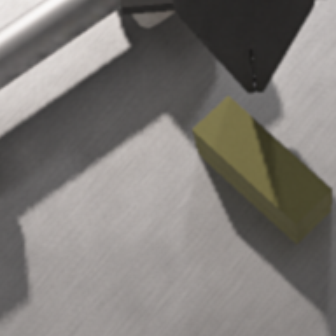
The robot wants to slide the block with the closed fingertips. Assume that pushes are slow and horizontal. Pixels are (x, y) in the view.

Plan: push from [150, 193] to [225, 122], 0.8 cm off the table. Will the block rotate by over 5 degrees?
Yes
